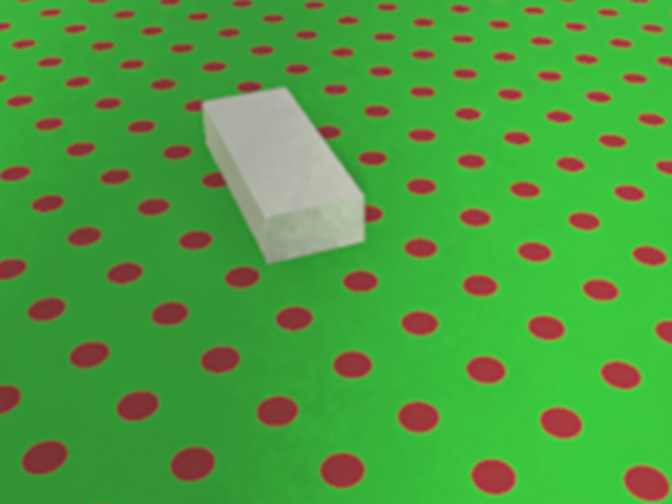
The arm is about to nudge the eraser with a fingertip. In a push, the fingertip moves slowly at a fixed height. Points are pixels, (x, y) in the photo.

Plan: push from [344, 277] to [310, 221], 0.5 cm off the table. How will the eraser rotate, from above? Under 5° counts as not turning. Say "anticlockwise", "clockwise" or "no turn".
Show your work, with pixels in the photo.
In the photo, it goes mostly up.
The center of mass is at [277, 167].
The push's line passes through the center of mass.
Pushing up, through the center of mass, slides it with almost no turn.
Answer: no turn
